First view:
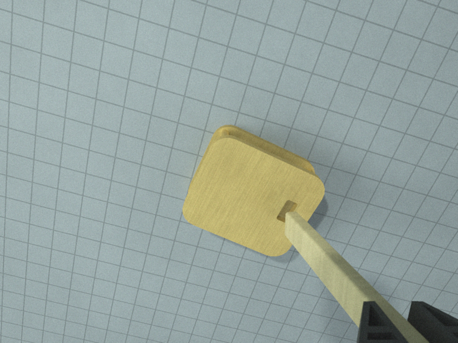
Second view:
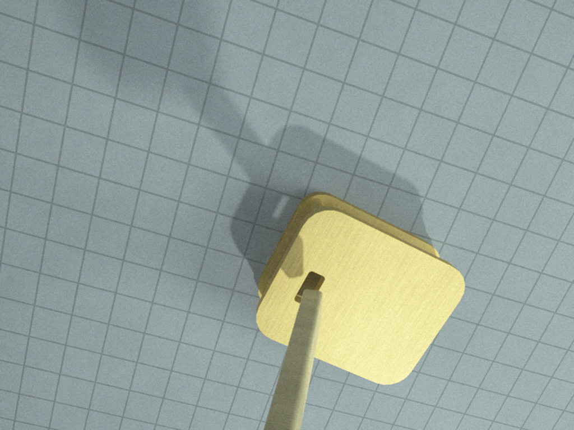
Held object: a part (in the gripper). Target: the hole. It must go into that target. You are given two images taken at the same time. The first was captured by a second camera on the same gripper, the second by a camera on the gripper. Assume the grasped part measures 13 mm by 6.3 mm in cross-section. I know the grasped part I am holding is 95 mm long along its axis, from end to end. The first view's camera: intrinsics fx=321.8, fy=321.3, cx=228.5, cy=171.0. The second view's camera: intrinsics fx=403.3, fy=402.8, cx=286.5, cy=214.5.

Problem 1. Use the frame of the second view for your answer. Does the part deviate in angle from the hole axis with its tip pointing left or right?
Right

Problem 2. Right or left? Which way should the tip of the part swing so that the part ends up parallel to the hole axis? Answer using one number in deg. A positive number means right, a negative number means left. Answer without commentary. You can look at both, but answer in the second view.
-13.9

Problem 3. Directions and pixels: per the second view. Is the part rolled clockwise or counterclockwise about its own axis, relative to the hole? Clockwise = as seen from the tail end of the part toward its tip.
Counterclockwise

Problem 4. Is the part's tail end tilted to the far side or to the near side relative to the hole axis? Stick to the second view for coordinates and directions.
Far side

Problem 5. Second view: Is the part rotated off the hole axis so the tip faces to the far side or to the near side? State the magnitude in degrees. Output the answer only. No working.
2.4 degrees to the near side
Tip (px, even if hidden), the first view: (290, 222)
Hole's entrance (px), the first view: (286, 211)
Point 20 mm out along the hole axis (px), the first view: (292, 231)
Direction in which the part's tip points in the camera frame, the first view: [-0.21, -0.28, 0.94]
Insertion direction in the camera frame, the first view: [0.02, -0.38, 0.93]
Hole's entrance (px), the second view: (309, 289)
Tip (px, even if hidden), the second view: (312, 305)
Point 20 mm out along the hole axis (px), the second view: (315, 319)
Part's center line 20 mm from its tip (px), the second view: (303, 345)
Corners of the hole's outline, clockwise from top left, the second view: (310, 270), (326, 277), (309, 307), (292, 300)
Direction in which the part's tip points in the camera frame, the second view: [0.19, -0.36, 0.91]
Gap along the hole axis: 11.8 mm
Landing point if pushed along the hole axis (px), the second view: (309, 289)
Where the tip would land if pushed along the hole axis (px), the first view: (287, 211)

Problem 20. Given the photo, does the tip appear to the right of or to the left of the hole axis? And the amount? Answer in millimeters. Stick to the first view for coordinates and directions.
0.1 mm right

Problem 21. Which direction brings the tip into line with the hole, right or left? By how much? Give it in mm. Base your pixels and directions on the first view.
0.1 mm left
